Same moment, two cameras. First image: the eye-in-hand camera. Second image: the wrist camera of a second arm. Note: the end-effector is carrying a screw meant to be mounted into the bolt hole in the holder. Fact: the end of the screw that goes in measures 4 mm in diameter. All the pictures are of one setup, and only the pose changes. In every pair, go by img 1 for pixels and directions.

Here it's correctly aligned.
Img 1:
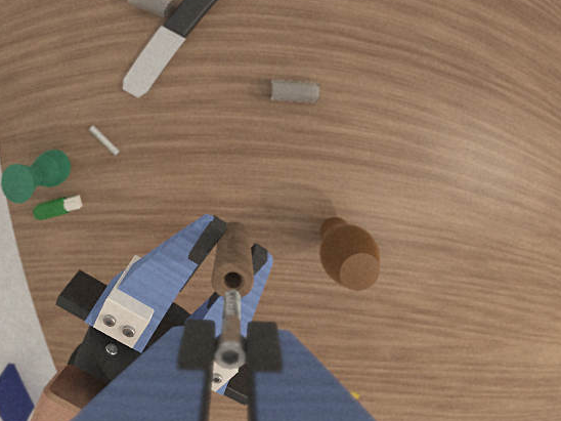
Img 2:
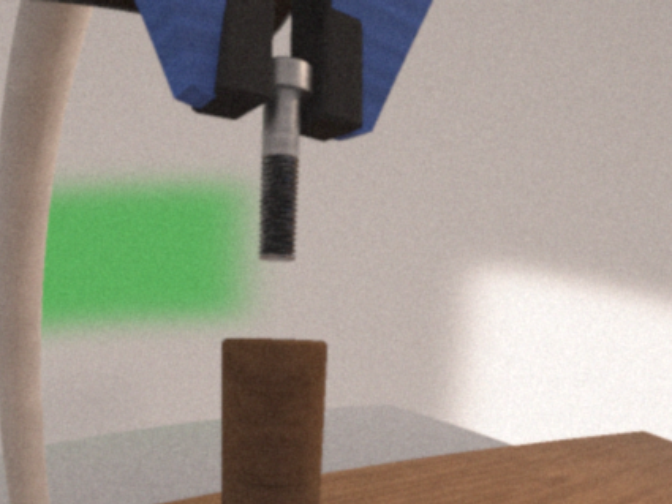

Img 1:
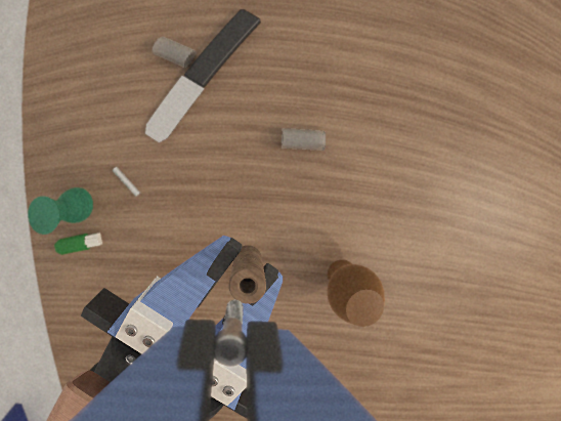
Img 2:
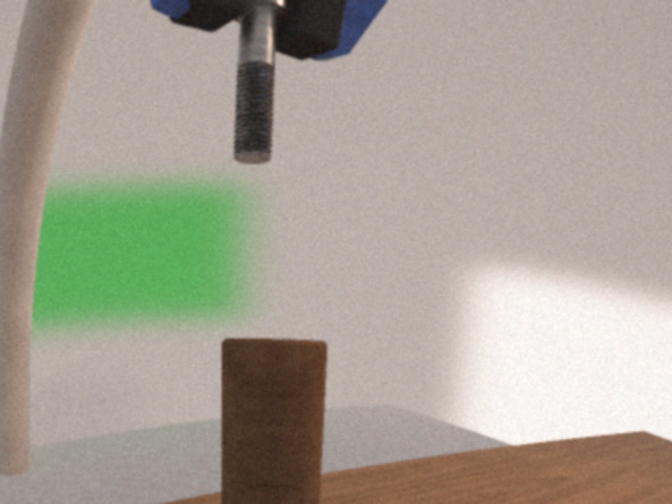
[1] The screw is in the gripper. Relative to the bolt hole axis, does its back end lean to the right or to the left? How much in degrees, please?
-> 0°
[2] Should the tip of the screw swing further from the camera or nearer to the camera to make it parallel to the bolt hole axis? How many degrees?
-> 0°
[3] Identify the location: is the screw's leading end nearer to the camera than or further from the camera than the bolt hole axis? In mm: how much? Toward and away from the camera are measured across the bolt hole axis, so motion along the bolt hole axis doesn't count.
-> 0.5 mm nearer

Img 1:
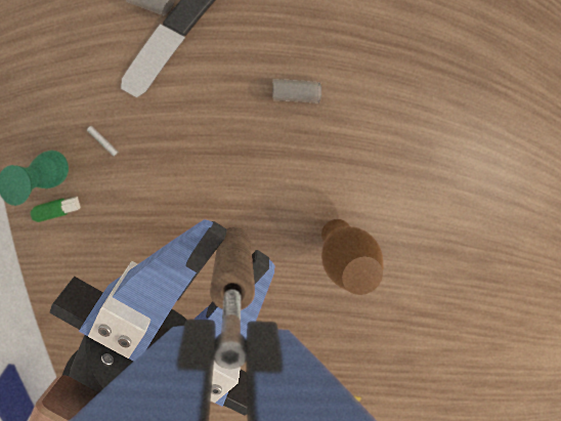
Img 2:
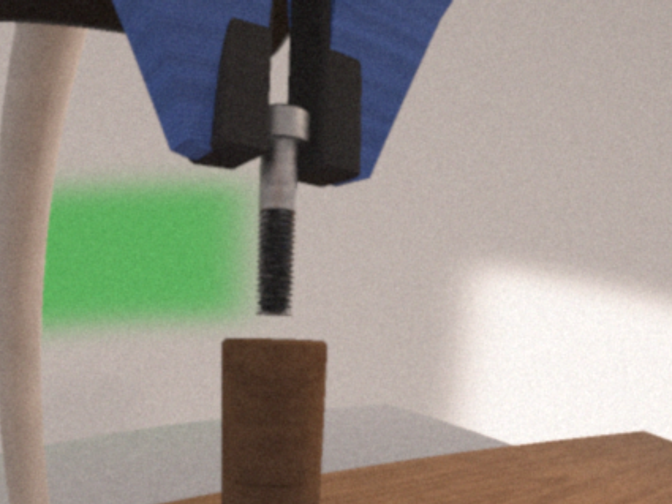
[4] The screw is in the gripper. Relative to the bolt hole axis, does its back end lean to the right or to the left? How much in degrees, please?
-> 0°
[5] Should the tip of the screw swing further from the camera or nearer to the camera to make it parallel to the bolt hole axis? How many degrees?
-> 0°
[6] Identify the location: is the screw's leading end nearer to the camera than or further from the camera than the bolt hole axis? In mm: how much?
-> 0.2 mm nearer
